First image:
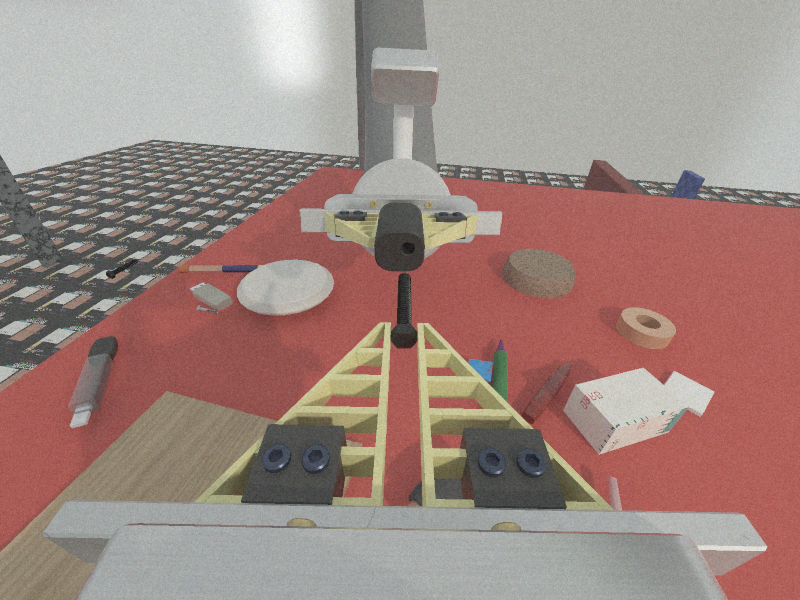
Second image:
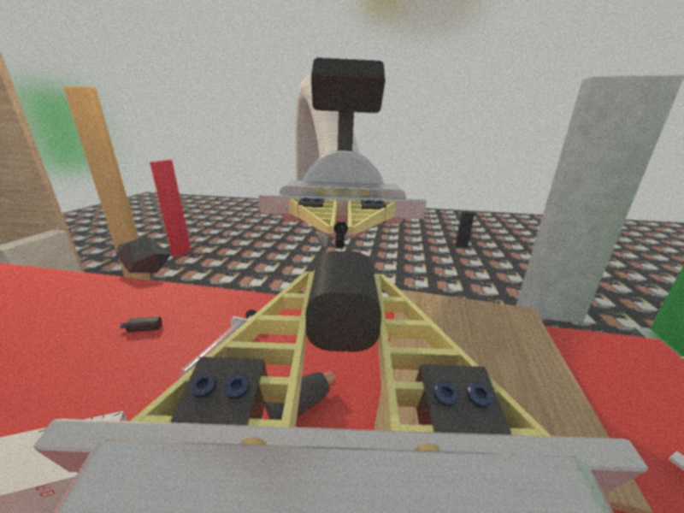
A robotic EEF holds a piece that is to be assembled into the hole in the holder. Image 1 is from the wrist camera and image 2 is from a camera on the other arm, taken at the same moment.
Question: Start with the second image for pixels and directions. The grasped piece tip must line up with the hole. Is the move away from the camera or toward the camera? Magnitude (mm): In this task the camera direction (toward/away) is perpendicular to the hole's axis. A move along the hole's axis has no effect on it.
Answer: Away, 1.6 mm

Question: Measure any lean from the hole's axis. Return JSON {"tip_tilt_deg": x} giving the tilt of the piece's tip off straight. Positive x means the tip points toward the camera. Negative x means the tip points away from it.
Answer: {"tip_tilt_deg": 3.7}

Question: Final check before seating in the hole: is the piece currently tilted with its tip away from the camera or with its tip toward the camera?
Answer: It is tilted with its tip 3.7° toward the camera.

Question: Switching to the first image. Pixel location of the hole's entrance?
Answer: (408, 249)

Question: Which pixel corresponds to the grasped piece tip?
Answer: (404, 277)

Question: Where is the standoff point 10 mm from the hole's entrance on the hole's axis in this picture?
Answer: (408, 260)

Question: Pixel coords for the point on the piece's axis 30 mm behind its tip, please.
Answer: (404, 333)

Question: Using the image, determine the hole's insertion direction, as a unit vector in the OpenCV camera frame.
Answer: [0.01, -0.60, 0.80]

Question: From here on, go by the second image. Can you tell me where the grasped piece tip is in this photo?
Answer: (339, 243)

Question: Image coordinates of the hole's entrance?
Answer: (334, 269)

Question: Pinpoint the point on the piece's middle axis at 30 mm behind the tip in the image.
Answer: (340, 228)

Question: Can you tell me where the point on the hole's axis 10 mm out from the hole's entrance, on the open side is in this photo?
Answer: (335, 259)

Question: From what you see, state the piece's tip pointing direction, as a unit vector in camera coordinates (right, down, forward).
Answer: [-0.01, 0.33, -0.94]

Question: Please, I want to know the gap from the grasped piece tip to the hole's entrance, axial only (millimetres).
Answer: 25.8 mm

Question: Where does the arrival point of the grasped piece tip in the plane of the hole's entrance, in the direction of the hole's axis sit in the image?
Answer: (338, 266)

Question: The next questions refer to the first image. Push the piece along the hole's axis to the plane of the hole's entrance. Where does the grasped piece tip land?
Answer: (404, 245)

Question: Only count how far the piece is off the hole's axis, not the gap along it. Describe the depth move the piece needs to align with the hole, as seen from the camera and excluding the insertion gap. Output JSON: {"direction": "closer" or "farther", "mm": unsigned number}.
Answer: {"direction": "farther", "mm": 1.6}
